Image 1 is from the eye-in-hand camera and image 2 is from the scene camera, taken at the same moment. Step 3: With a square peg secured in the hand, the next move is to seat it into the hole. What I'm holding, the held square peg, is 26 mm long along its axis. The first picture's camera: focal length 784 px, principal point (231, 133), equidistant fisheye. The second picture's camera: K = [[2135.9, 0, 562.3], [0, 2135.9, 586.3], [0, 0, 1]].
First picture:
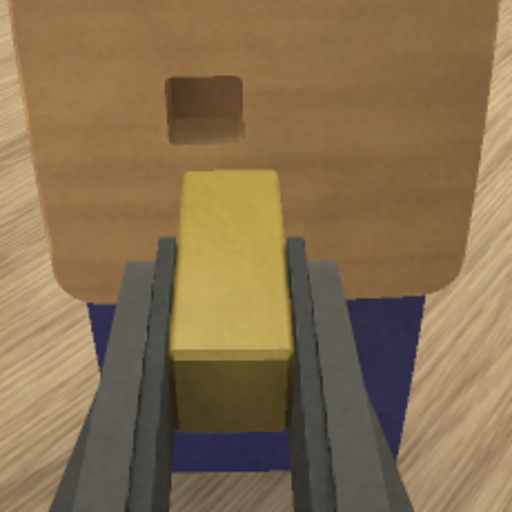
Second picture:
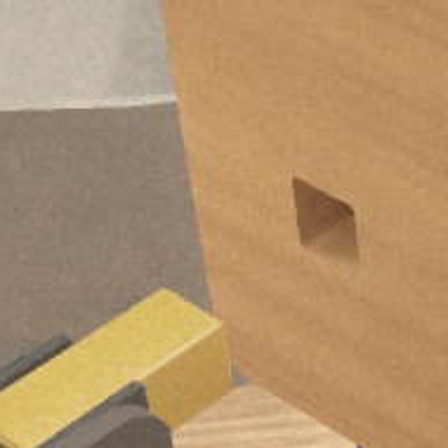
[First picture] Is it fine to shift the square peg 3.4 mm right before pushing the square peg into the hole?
Not yet. That move goes the wrong way. Move the square peg 3.4 mm left. Then push it straight in.
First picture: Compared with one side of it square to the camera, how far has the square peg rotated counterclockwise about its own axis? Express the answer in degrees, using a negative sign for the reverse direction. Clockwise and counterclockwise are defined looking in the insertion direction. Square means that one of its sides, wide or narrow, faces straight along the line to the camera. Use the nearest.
0.7
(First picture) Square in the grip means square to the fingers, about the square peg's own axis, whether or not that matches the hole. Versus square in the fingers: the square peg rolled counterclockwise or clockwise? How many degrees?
counterclockwise, 0.6°
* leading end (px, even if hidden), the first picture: (231, 207)
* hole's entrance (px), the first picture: (204, 111)
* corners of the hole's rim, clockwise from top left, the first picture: (164, 77), (242, 75), (243, 143), (169, 145)
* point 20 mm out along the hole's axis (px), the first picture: (198, 198)
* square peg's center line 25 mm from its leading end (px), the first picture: (231, 388)
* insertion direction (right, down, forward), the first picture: [0.00, -0.48, 0.88]
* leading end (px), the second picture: (200, 337)
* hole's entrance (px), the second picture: (326, 227)
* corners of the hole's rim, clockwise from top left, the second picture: (290, 174), (353, 207), (361, 279), (300, 245)
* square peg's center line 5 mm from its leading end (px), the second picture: (164, 361)
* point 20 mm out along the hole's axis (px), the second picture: (190, 316)
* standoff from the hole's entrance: 21.7 mm
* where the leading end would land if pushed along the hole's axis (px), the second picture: (348, 239)
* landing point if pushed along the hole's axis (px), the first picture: (231, 110)
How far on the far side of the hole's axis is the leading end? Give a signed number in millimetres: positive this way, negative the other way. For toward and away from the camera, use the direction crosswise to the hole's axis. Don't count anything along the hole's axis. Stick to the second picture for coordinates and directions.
-2.4
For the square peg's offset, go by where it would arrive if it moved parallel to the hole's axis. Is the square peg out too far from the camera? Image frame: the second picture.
No
